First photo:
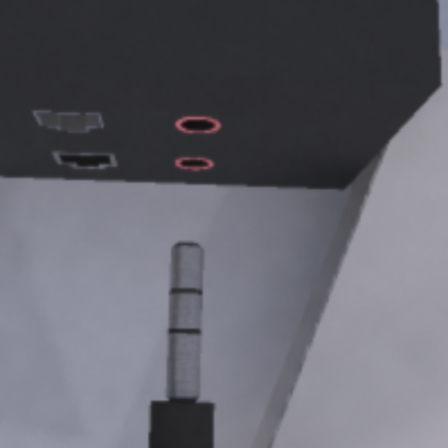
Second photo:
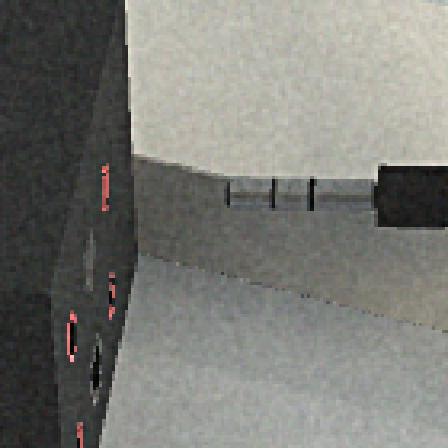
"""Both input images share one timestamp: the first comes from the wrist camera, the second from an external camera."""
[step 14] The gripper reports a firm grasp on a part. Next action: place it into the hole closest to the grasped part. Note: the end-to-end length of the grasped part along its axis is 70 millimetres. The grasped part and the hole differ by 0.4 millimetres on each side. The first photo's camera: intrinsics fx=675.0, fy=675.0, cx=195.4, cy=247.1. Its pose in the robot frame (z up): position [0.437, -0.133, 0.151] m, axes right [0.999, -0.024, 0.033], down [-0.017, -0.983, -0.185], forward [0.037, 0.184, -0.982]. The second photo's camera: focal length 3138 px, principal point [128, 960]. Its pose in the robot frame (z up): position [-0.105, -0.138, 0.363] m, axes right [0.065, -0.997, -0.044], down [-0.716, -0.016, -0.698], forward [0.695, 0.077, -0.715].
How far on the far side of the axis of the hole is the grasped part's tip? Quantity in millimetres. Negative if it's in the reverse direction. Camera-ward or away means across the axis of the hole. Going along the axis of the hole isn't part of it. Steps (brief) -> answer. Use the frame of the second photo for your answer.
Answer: The second photo: tip at [227, 192], hole at [105, 188]
The first photo: tip at [187, 244], hole at [198, 125]
Let g be the gap along the axis, d the offset away from the second photo's camera, and s the offset downward in the second photo
s ≈ 0.3 mm
In the second photo it looks 24.3 mm out along the axis: 0.99 g + 0.13 d = 24.3
In the first photo it looks -1.4 mm across the axis (right is positive): 0.83 d - 0.55 s = -1.4
Solving: g = 24.7 mm, d = -1.5 mm
Answer: -1.5

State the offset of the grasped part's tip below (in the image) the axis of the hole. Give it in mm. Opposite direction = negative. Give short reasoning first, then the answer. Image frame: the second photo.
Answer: Tip at [227, 192], hole at [105, 188]
Gap along the axis ≈ 24.7 mm
Pushed straight in, it lands at [104, 189]
Its miss has a component of 1.3 px toward the bottom of the picture
Scale that way ≈ 5.14 px/mm
Offset = 1.3 / 5.14 = 0.3 mm
Answer: 0.3

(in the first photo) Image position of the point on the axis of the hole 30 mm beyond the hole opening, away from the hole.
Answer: [193, 271]

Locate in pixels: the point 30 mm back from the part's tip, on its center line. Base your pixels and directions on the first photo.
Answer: [182, 402]

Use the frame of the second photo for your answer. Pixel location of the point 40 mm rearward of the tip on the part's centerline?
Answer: [428, 197]

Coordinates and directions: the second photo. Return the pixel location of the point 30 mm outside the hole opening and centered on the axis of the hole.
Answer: [254, 191]

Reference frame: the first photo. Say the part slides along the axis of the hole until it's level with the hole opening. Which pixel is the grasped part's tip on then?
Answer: [191, 123]
